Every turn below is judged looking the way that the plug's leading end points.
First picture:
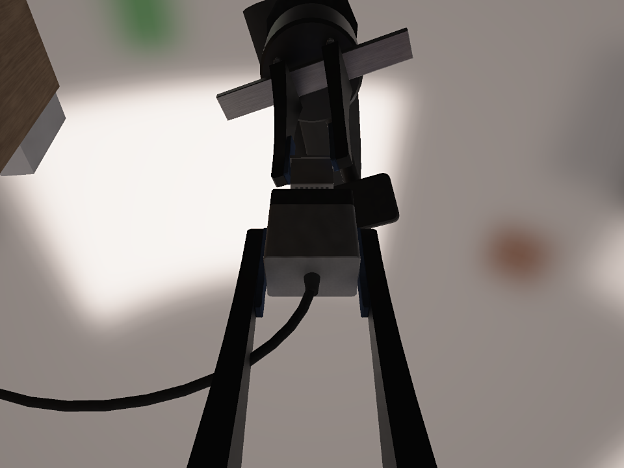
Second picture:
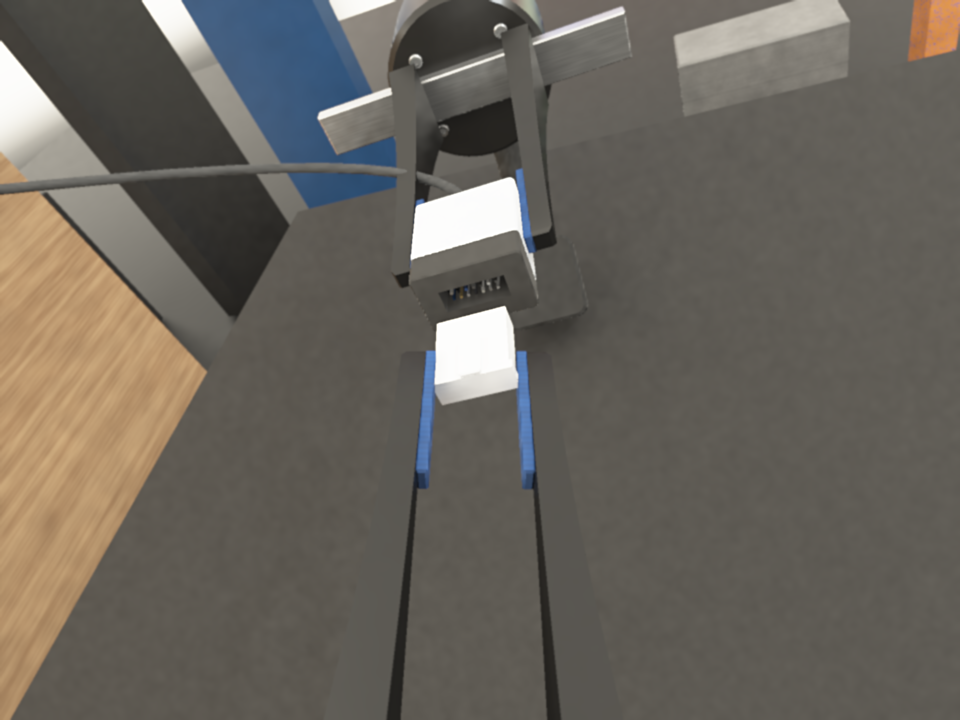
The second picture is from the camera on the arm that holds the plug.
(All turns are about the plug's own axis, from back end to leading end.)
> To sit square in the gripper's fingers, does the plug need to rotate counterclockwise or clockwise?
clockwise

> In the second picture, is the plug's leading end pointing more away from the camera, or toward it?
away

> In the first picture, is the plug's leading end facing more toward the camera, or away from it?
toward
